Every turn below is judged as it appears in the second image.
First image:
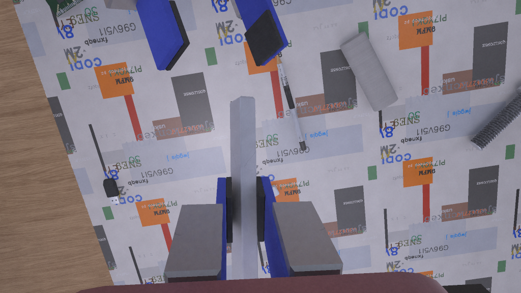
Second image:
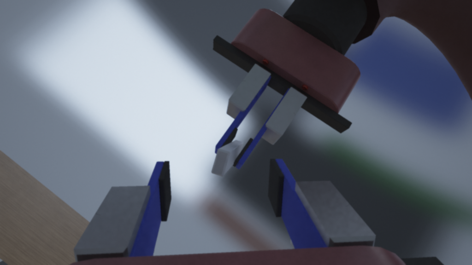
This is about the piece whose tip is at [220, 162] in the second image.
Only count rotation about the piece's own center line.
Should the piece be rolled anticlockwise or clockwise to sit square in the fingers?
Clockwise
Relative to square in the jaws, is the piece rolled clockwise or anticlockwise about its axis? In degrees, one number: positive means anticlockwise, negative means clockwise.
17
